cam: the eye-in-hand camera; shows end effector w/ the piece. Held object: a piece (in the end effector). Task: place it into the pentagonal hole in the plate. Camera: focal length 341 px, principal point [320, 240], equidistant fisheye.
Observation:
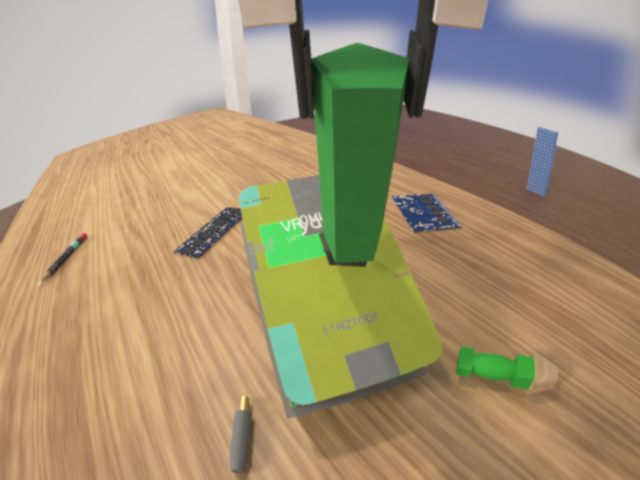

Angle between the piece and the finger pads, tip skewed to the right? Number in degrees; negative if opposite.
0
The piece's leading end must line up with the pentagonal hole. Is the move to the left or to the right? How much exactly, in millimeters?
left, 2.0 mm
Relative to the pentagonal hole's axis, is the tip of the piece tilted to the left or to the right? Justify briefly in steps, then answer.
Tip at [353, 239]
50 mm back along its center line: [357, 171]
If it were straight, that would be at [372, 168]
The difference has a component of 14.2 px to the left
At about 2.59 px/mm, that's 14.2 / 2.59 = 5.5 mm
Its back end leans asin(5.5 / 50) = 6° that way, so its tip points to the right
=> right
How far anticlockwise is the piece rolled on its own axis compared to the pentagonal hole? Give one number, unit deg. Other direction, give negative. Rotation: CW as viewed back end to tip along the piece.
2
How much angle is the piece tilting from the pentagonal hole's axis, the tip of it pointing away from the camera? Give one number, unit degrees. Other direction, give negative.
4
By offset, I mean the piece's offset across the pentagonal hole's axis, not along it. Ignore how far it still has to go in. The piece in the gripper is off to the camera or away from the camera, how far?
To the camera, 5.9 mm.
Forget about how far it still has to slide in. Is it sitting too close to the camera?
Yes
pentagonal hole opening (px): [347, 244]
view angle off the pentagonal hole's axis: 34 degrees
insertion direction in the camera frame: [-0.08, 0.55, 0.83]
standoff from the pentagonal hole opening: 14.5 mm
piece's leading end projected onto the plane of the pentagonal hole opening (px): [348, 254]
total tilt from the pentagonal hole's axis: 7 degrees
